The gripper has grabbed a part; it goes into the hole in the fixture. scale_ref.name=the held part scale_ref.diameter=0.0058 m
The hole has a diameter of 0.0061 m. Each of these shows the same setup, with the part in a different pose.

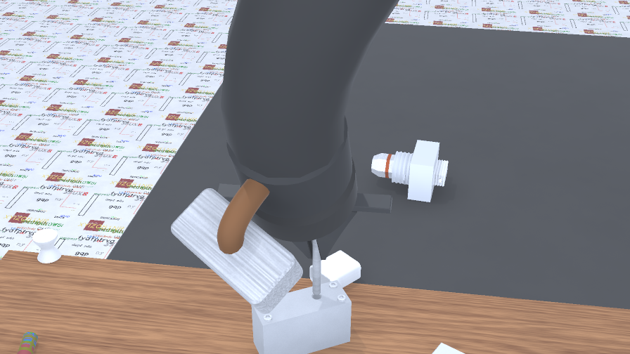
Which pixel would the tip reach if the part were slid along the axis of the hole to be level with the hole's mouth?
[316, 296]

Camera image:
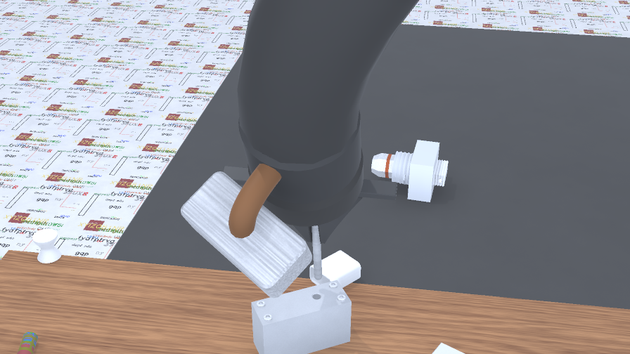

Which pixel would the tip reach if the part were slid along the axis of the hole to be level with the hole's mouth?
[318, 289]

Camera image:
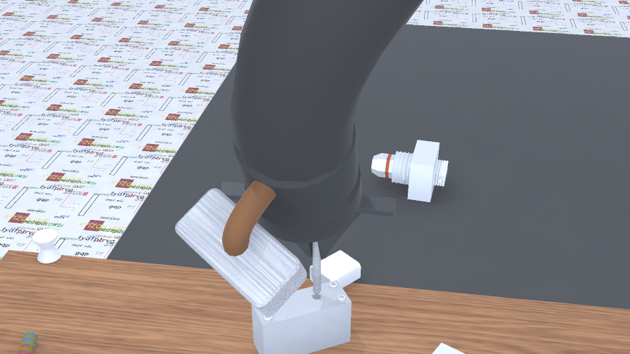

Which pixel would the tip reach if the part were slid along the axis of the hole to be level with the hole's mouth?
[316, 296]

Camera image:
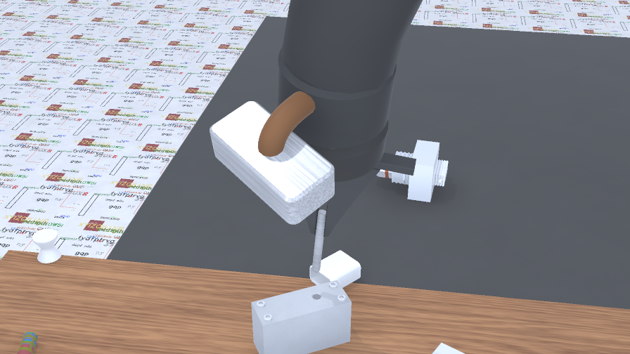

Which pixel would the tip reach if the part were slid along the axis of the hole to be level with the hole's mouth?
[315, 291]
